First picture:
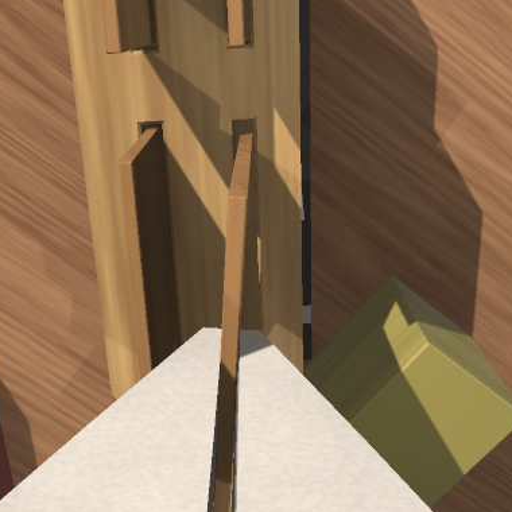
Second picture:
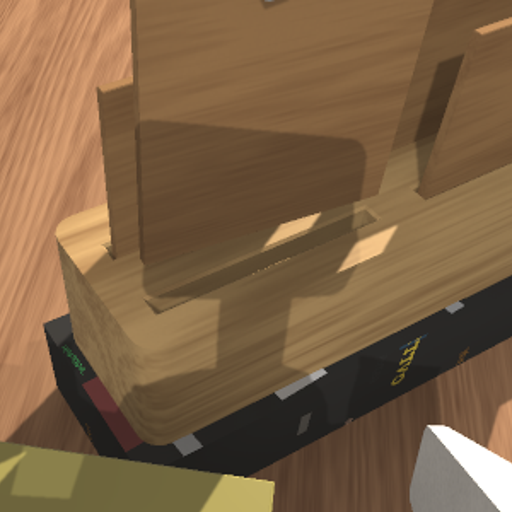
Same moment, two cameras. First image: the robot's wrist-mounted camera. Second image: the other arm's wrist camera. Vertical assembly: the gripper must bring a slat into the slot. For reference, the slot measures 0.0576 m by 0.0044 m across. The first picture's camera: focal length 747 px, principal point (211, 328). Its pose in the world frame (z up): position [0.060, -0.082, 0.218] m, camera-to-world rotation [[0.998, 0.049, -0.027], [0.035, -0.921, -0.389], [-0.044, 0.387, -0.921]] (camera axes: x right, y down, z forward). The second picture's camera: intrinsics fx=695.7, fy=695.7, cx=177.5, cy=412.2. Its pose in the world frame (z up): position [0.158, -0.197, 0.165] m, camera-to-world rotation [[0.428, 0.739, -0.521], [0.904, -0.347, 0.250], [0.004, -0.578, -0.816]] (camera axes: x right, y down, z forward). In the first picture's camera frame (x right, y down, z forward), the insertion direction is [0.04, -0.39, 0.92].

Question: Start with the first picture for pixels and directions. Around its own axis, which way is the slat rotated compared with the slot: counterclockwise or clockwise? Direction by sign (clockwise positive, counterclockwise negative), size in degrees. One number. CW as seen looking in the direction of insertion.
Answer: 5.5
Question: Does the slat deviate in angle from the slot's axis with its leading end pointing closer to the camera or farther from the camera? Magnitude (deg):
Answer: farther, 1.1°
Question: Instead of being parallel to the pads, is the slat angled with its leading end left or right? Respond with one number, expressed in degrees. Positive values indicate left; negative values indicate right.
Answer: -1.0
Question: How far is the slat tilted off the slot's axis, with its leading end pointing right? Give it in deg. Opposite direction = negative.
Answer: 1.0
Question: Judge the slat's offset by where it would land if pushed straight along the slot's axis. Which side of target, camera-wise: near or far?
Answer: Far.
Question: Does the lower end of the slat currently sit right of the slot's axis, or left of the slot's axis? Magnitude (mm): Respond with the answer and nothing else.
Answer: left, 1.8 mm
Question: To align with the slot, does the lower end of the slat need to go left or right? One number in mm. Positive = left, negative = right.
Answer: -1.8
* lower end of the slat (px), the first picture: (239, 269)
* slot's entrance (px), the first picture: (247, 256)
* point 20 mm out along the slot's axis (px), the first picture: (248, 287)
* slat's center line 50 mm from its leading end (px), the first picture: (229, 369)
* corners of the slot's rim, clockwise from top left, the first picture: (231, 120), (253, 119), (262, 374), (243, 375)
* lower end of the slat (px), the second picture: (264, 226)
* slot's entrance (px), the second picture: (268, 256)
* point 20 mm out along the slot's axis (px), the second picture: (279, 176)
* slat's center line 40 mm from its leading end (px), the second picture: (292, 26)
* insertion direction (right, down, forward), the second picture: [0.00, 0.58, 0.82]
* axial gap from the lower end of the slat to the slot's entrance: 7.0 mm
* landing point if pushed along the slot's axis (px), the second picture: (260, 252)
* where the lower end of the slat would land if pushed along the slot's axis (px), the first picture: (239, 259)
